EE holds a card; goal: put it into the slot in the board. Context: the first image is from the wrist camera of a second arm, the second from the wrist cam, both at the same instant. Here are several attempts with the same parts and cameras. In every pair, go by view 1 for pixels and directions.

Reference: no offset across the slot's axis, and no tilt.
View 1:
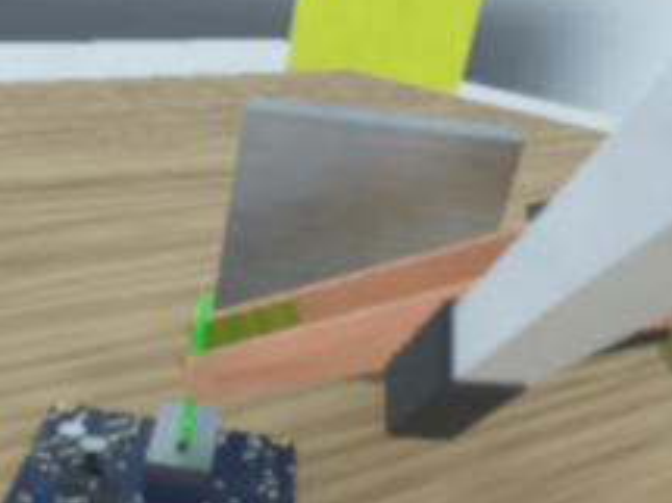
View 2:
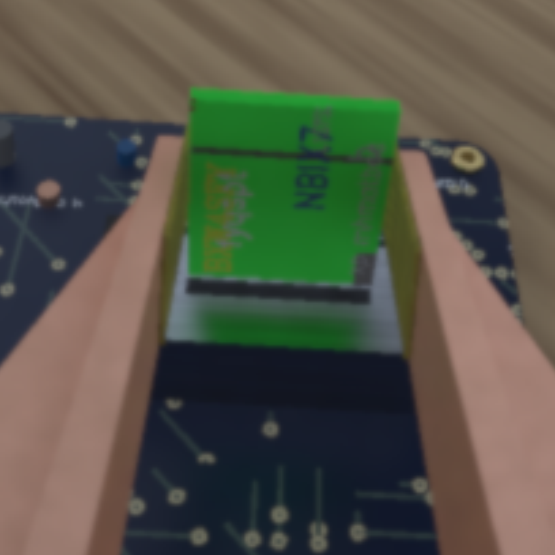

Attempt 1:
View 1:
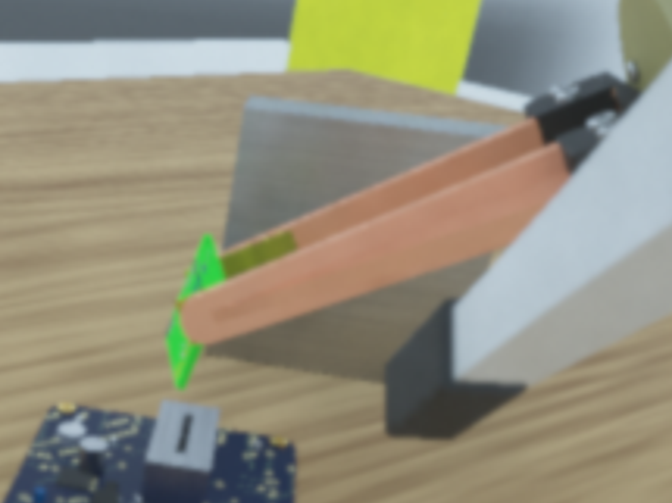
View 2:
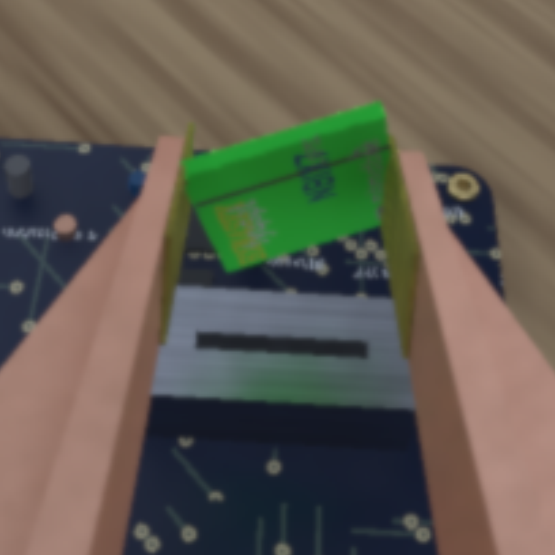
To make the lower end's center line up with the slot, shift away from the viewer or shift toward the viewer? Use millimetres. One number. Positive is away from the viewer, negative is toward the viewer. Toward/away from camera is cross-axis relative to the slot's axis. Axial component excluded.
-3.0

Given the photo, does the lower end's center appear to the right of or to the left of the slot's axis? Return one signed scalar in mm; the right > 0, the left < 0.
-5.6

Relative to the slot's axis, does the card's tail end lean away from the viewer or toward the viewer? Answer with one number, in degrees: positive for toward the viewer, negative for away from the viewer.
11
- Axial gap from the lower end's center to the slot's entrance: 18.8 mm

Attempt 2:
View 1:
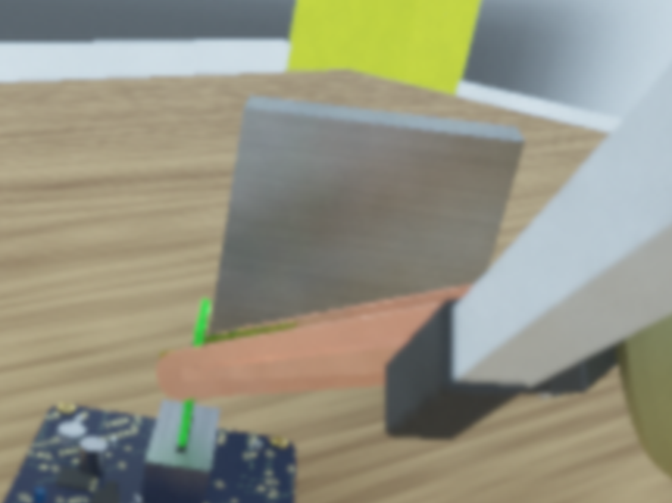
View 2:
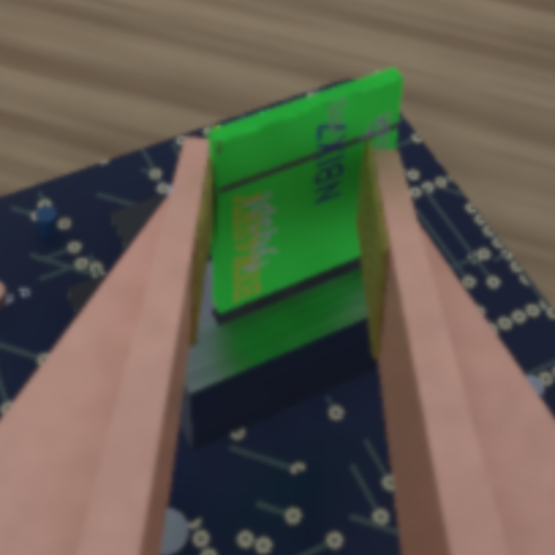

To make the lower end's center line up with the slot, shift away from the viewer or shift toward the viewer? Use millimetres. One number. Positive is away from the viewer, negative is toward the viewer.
0.0

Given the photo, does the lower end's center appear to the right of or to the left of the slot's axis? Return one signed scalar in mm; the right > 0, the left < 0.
0.0

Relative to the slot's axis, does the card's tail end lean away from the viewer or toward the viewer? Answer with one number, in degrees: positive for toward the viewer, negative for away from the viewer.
0
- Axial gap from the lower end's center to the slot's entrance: 2.1 mm

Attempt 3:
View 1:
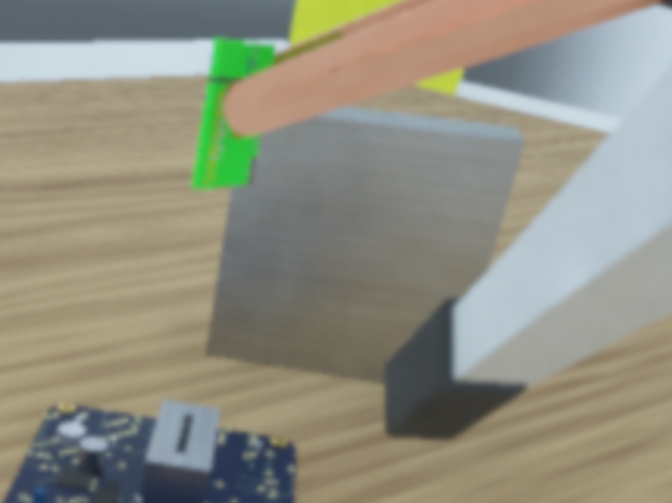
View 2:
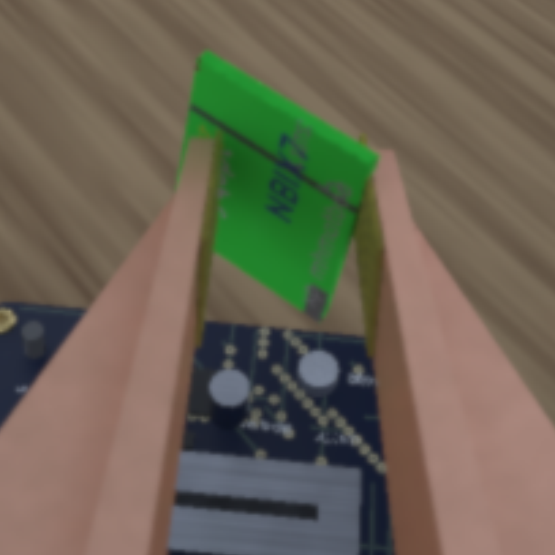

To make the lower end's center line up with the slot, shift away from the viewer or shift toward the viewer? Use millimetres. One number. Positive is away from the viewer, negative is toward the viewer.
2.0

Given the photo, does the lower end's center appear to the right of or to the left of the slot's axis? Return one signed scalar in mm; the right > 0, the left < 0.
-0.1

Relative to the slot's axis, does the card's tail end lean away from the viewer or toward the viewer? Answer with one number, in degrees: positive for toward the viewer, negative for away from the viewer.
-6
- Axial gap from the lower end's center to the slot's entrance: 67.1 mm

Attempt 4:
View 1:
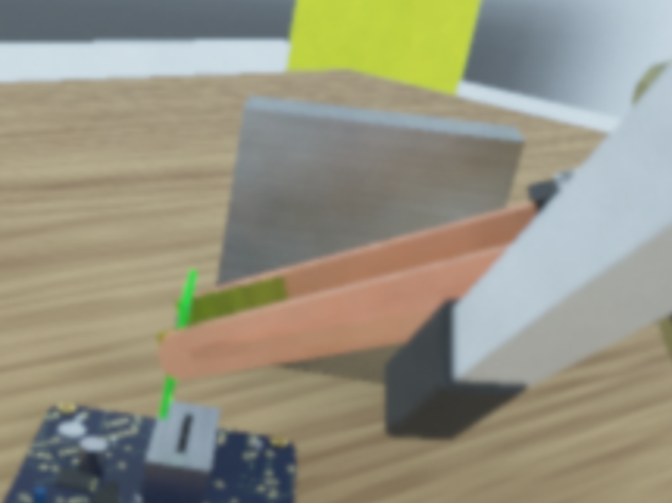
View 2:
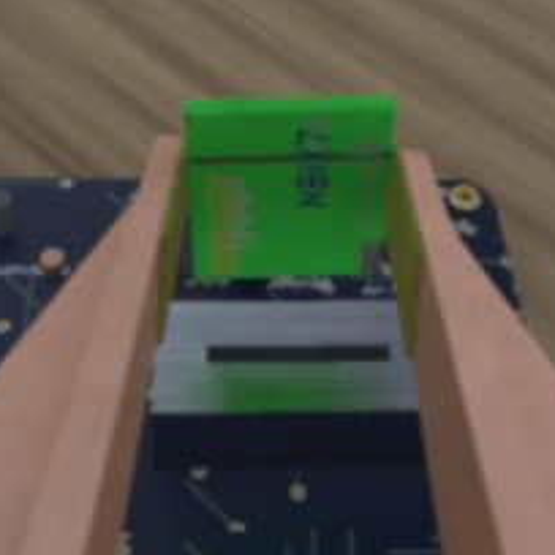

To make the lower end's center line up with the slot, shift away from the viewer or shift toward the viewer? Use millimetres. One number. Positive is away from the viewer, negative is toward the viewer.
1.7

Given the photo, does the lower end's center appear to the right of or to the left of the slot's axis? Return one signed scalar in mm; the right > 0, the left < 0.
-5.8

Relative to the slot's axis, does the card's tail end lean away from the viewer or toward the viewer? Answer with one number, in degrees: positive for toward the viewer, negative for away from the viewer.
3
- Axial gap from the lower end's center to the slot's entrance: 10.1 mm

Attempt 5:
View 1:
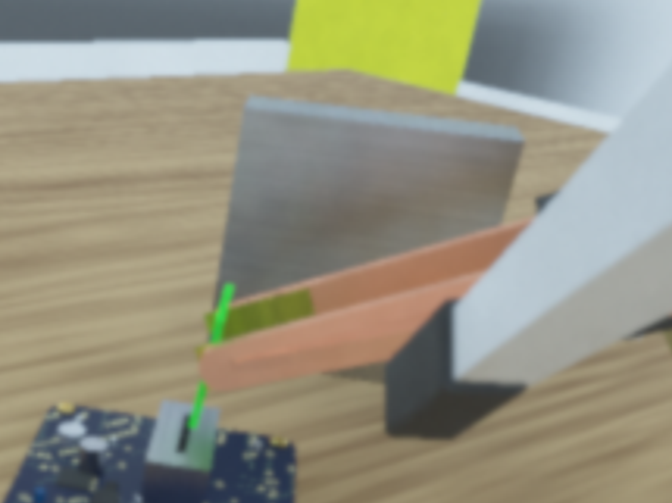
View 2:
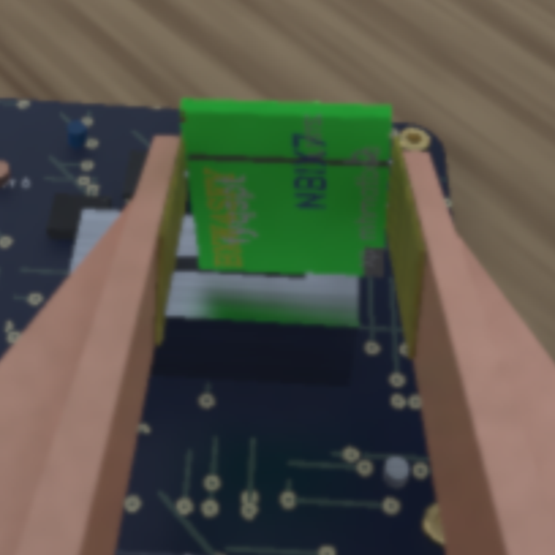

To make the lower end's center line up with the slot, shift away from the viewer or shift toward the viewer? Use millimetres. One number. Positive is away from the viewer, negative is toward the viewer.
-10.1

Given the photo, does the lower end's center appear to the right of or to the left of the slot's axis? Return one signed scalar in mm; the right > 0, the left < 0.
2.5

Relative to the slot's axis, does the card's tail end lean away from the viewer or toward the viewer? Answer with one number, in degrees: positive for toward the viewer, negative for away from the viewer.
5
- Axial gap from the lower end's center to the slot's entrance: 3.6 mm
